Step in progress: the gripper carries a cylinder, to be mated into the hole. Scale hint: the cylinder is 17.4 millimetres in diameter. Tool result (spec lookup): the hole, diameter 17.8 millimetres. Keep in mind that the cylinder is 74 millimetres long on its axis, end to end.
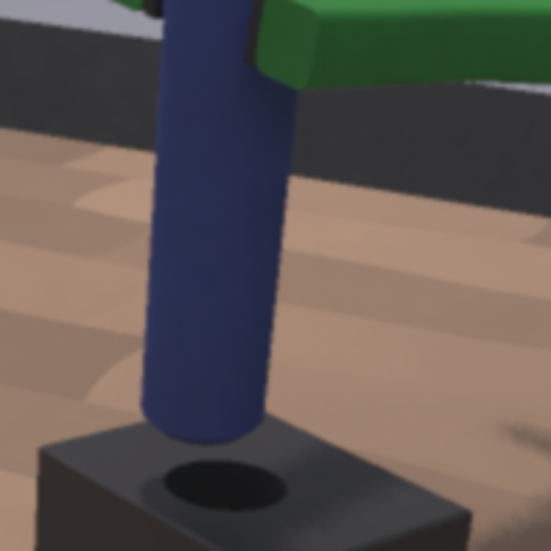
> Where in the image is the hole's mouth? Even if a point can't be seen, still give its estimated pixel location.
(225, 484)
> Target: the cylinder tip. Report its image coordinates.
(201, 421)
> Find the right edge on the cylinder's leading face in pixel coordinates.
(249, 425)
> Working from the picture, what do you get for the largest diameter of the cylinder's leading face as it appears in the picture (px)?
96 px
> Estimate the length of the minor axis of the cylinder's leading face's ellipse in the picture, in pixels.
47 px
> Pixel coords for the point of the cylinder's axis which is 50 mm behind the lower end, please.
(230, 71)
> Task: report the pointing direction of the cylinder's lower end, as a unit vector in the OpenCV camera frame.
[-0.06, 0.85, 0.52]
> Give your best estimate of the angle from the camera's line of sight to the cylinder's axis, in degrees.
61°
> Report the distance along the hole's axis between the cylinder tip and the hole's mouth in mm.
10 mm
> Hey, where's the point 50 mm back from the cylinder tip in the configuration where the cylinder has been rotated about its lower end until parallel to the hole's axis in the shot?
(231, 58)
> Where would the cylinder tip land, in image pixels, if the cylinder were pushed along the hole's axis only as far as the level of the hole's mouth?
(196, 483)
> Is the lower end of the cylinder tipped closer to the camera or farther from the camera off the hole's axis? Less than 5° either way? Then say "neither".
farther
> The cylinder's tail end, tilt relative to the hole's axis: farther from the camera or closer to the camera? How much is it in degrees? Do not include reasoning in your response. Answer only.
closer, 8°
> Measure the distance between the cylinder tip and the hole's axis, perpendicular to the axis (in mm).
4 mm
